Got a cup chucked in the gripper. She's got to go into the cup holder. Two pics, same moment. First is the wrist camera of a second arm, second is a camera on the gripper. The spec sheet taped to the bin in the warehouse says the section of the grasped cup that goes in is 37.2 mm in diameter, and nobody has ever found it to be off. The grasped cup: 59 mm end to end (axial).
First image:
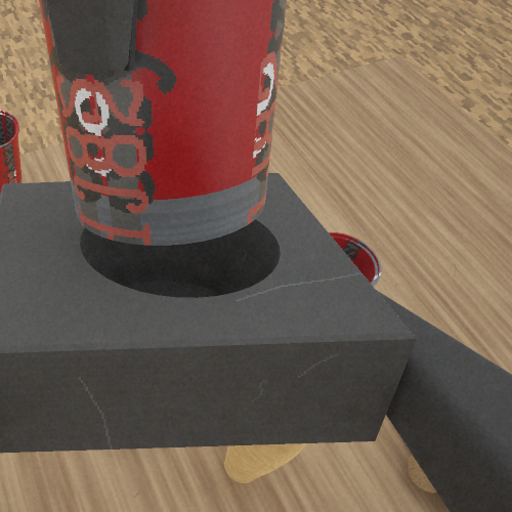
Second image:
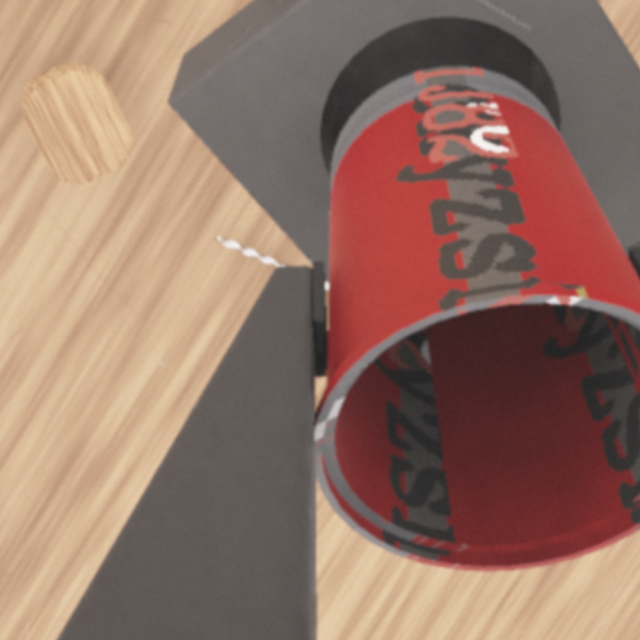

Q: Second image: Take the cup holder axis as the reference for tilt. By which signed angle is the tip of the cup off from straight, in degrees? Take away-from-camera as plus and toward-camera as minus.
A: -5.8°

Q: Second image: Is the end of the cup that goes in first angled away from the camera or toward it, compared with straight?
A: toward

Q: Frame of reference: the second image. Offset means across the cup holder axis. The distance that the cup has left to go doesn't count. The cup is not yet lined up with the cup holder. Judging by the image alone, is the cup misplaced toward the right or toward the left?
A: Toward the left

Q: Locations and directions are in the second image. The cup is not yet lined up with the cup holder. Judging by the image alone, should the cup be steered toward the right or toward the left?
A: Toward the right

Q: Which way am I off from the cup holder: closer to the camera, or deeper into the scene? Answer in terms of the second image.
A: Deeper into the scene.

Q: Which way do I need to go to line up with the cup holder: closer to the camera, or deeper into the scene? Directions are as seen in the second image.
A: Closer to the camera.

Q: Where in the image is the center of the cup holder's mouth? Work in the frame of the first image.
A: x=177, y=240

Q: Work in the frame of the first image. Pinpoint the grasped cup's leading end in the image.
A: x=167, y=201

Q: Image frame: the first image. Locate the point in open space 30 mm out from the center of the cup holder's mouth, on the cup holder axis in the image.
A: x=189, y=94

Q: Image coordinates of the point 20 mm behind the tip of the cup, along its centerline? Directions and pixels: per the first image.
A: x=163, y=101

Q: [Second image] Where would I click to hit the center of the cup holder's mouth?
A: x=439, y=134

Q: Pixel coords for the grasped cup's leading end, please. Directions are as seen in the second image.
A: x=445, y=170

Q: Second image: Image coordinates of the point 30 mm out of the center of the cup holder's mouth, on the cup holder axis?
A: x=464, y=219

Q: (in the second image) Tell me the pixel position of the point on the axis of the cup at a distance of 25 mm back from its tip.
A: x=467, y=263

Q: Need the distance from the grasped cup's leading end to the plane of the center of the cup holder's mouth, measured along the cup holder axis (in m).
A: 0.008

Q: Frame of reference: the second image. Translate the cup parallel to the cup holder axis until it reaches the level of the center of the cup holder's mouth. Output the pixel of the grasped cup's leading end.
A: x=439, y=149

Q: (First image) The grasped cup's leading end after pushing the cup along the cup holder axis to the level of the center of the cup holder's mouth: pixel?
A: x=164, y=237

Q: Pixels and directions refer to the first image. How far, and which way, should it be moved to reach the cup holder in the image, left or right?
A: 3 mm right

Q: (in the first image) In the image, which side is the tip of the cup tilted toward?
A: Right

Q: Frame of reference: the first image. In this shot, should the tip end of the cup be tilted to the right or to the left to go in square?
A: It should be tilted to the left.
